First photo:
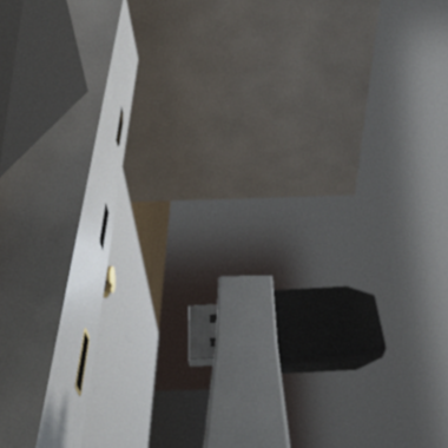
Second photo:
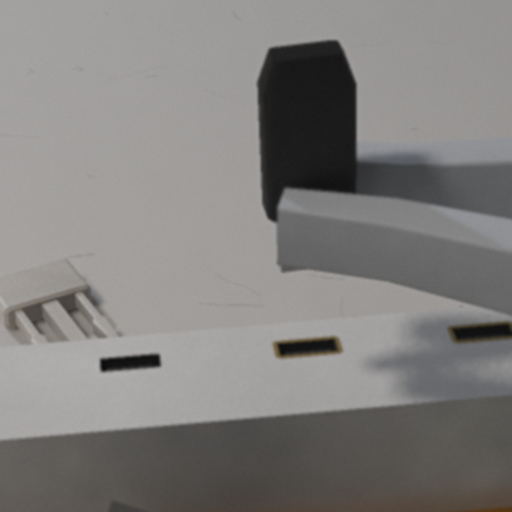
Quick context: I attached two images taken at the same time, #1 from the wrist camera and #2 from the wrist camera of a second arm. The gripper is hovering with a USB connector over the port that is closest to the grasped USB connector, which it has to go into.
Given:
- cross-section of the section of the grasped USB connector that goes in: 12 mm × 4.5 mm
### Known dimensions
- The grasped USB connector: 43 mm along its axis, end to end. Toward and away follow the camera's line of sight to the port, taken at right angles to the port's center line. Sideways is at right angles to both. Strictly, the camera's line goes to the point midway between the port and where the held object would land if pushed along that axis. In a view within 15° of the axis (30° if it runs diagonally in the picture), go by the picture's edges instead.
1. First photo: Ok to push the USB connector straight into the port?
Not yet. Move the USB connector 4.9 mm toward the bottom of the picture and 7.9 mm to the far side. Then guide it straight in.
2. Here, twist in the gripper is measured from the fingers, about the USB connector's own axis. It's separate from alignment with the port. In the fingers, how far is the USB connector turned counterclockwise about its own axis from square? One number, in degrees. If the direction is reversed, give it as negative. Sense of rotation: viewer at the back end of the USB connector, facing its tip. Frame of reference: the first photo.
21
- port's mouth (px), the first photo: (82, 361)
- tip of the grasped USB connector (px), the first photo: (189, 335)
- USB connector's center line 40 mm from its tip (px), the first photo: (366, 326)
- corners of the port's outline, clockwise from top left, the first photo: (84, 331), (88, 339), (80, 392), (75, 384)
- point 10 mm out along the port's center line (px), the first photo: (124, 360)
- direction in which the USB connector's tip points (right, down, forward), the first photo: [-1.00, 0.05, 0.00]
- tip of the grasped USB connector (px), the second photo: (309, 263)
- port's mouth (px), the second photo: (307, 347)
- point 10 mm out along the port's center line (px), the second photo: (308, 307)
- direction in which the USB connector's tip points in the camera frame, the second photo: [0.08, 0.79, 0.60]
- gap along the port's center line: 25.9 mm
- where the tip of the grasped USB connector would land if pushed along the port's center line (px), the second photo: (307, 373)
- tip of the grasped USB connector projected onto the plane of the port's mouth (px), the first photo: (75, 338)
